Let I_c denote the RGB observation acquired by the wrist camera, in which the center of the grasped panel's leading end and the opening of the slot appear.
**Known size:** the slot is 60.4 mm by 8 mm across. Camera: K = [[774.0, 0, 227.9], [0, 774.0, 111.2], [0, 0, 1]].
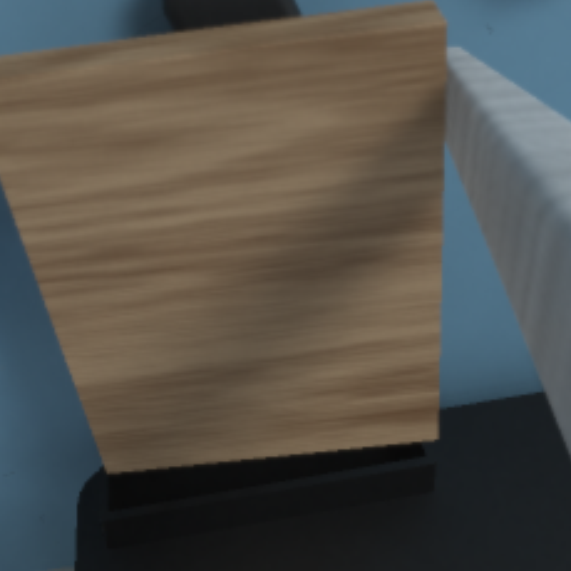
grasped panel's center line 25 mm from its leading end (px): [254, 347]
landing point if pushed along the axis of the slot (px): [272, 474]
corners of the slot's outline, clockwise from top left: [107, 472], [412, 420], [426, 456], [107, 511]
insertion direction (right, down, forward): [0.08, 0.84, 0.53]
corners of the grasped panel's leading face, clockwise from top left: [111, 440], [428, 407], [438, 440], [107, 474]
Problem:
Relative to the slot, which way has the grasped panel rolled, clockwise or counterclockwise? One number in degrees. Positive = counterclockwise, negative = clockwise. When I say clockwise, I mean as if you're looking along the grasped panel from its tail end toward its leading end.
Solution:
-6
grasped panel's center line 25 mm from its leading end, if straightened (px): [261, 346]
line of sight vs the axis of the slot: 33°
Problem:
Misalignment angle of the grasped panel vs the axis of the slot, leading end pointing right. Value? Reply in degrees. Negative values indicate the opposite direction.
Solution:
+3
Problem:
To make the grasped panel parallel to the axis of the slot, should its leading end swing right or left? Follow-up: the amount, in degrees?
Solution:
3° left
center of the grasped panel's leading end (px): [269, 440]
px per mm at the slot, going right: 5.2
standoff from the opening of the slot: 10.3 mm
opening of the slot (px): [265, 464]
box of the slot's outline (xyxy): [107, 420, 426, 511]
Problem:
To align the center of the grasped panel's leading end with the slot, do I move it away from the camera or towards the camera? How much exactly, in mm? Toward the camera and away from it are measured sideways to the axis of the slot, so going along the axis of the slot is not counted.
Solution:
2.1 mm away
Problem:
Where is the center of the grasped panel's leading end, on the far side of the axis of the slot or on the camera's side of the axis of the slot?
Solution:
camera's side
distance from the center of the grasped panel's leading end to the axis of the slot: 2.4 mm
